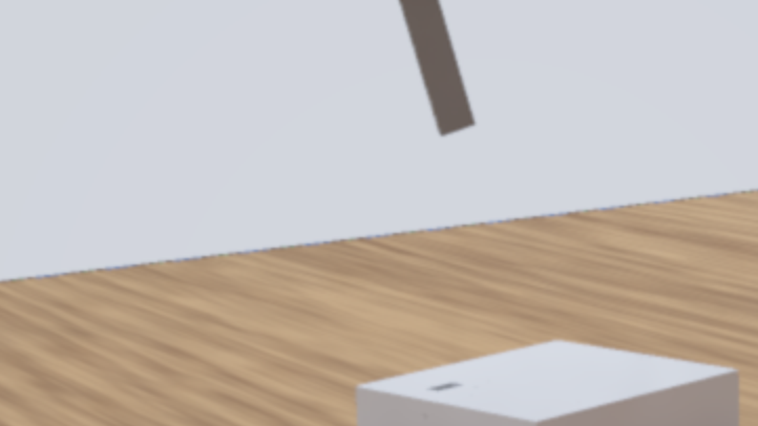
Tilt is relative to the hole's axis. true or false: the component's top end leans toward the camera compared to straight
true
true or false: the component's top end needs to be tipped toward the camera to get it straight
false
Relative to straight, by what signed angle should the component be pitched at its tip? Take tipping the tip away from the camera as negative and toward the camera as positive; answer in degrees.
+10°
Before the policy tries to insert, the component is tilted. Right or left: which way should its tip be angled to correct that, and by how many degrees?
Left, 14 degrees
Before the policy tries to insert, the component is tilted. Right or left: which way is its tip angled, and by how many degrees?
Right, 14 degrees
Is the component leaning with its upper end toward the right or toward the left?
Its upper end is leaning toward the left.
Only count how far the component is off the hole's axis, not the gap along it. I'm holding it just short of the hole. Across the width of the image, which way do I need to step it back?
To the left.
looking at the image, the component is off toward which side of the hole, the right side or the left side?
the right side
